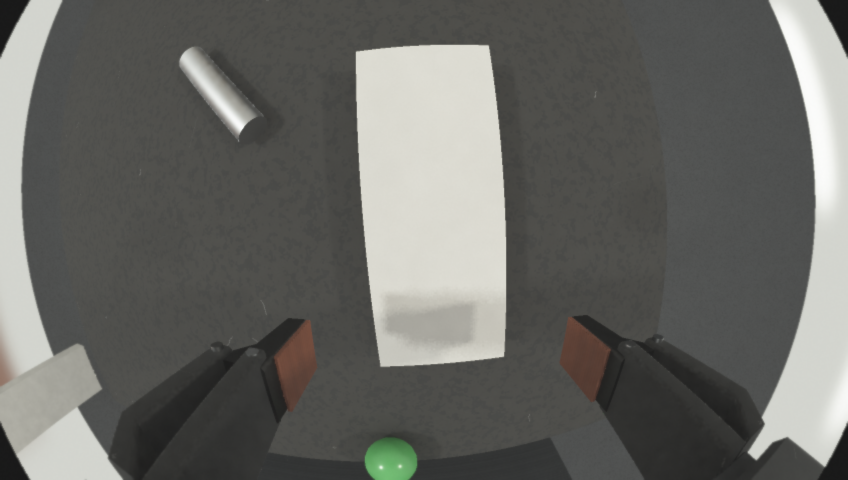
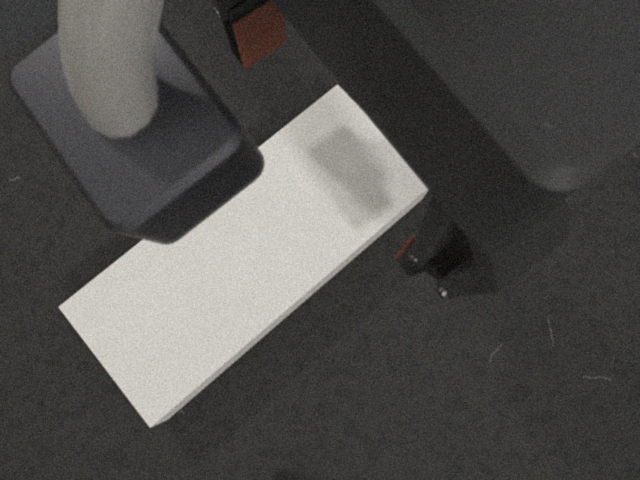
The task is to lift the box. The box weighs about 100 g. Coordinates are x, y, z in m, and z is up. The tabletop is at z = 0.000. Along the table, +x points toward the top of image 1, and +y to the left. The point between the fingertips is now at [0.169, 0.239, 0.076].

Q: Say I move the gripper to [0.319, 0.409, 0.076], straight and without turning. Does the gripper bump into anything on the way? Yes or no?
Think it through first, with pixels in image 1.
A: Path of the gripper's tip: [442, 349] to [146, 63]
Height above the table: 0.076 m to 0.076 m
Nothing is in the way.
Answer: No

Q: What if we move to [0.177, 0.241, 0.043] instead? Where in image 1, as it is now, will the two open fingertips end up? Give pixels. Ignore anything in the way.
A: [328, 300] and [534, 299]

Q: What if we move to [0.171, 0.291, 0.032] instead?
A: [259, 300] and [440, 307]

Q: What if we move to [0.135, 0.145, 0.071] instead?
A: [518, 396] and [668, 361]

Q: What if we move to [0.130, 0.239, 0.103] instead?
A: [311, 450] and [569, 441]
